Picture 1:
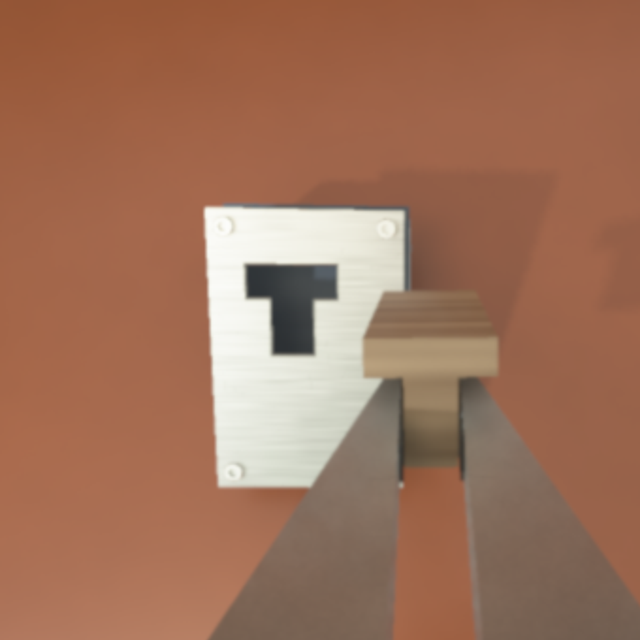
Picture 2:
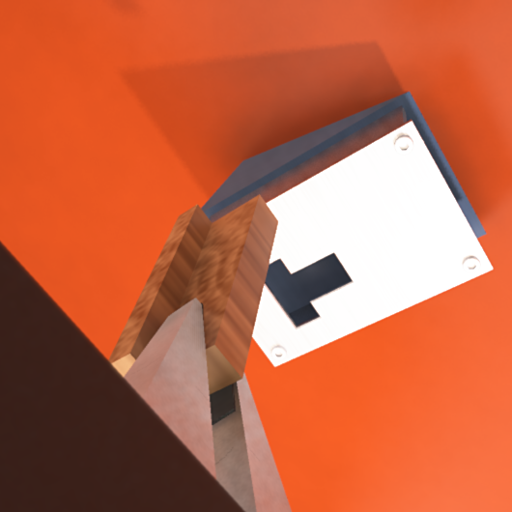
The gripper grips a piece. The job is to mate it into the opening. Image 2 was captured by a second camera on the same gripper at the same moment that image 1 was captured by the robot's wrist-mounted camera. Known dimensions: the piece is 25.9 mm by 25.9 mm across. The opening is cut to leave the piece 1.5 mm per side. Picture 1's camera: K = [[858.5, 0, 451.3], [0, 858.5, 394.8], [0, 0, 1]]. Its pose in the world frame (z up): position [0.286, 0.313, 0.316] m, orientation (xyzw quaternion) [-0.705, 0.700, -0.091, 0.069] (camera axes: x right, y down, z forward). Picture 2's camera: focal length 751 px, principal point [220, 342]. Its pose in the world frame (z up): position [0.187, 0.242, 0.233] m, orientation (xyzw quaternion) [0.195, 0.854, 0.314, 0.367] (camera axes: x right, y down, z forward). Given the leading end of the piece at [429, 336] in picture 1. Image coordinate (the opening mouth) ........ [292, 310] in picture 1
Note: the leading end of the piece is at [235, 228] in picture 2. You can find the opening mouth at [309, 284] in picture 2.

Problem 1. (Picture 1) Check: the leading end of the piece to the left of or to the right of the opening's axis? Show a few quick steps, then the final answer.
Tip at [429, 336], opening at [292, 310]
Gap along the axis ≈ 33.1 mm
Pushed straight in, it lands at [429, 319]
Its miss has a component of 137.4 px to the right
Scale that way ≈ 3.11 px/mm
Offset = 137.4 / 3.11 = 44.2 mm
So: Right

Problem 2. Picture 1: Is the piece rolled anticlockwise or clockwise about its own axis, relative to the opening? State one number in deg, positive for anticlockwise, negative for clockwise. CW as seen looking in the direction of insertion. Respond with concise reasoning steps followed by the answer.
Across its tip, its midline runs from [384, 336] to [475, 335]
Matched to the opening, that would run from [384, 335] to [475, 336]
So it's rolled about 1° anticlockwise
So: 1

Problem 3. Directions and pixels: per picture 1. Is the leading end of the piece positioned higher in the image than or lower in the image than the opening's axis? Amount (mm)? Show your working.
Tip at [429, 336], opening at [292, 310]
Gap along the axis ≈ 33.1 mm
Pushed straight in, it lands at [429, 319]
Its miss has a component of 9.2 px toward the bottom of the picture
Scale that way ≈ 3.09 px/mm
Offset = 9.2 / 3.09 = 3.0 mm
So: 3.0 mm lower

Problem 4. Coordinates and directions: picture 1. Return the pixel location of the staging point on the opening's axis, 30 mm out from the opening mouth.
[276, 324]

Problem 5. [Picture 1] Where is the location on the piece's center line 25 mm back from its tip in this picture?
[430, 351]

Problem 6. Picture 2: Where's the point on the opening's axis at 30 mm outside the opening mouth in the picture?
[303, 328]

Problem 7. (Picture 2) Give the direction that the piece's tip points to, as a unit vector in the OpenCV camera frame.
[0.16, -0.56, 0.81]

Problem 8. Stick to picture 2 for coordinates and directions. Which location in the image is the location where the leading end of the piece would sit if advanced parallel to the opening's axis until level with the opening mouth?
[249, 186]
